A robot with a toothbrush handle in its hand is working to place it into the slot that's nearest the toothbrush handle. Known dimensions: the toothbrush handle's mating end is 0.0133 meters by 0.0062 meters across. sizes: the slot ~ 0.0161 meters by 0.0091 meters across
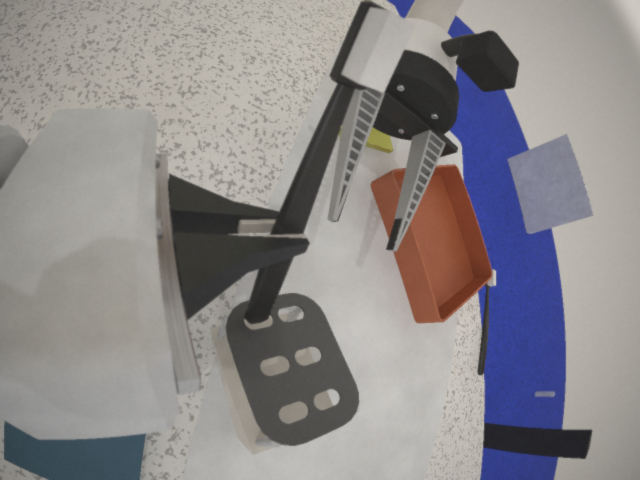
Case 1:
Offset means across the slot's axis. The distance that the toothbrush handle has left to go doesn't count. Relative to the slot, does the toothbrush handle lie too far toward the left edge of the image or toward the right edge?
It lies too far toward the left edge.
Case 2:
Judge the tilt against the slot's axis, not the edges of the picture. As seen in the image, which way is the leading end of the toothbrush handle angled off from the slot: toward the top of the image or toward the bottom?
bottom
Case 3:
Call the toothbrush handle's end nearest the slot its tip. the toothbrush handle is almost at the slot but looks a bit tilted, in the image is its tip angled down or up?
its tip is angled down.
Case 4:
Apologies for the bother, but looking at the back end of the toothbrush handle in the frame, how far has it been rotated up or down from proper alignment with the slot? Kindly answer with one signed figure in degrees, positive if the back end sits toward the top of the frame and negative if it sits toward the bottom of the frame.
+9.8°
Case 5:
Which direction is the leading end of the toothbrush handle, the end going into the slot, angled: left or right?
right
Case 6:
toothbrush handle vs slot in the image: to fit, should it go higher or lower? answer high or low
high
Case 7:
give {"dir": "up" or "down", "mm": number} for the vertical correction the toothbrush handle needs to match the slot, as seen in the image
{"dir": "up", "mm": 1.0}
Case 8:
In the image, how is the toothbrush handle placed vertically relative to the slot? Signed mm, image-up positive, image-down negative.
-1.0 mm
